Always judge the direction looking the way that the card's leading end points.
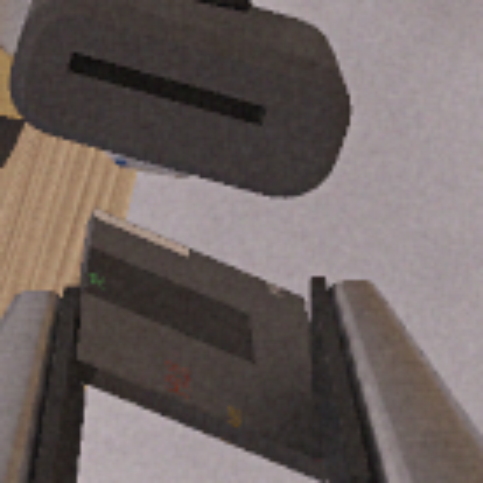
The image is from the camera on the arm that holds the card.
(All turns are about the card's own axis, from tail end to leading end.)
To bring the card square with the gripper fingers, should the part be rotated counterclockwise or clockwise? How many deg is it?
counterclockwise, 27 degrees
